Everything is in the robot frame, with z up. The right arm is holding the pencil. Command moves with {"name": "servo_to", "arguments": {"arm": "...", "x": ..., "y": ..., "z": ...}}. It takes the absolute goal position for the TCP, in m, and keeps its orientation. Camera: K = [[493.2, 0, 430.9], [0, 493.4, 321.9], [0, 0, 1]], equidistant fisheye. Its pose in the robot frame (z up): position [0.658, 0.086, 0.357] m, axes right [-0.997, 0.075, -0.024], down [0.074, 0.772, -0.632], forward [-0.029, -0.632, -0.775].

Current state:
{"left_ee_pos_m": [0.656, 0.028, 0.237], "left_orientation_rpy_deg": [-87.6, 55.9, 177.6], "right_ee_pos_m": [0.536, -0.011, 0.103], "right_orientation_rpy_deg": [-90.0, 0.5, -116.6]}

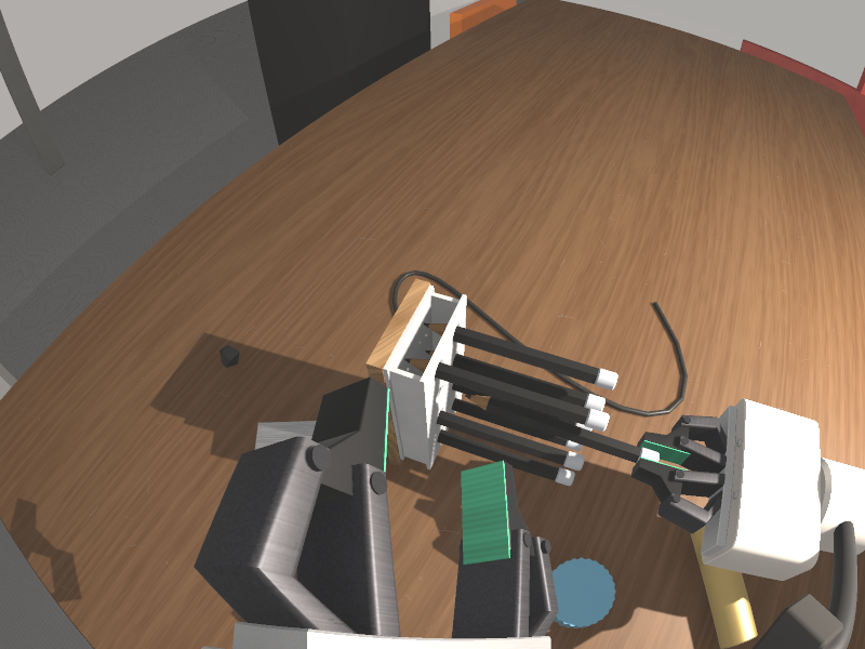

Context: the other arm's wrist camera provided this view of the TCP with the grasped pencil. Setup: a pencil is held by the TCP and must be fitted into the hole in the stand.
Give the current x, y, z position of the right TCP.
[0.536, -0.011, 0.103]
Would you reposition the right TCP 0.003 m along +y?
{"name": "servo_to", "arguments": {"arm": "right", "x": 0.536, "y": -0.008, "z": 0.103}}
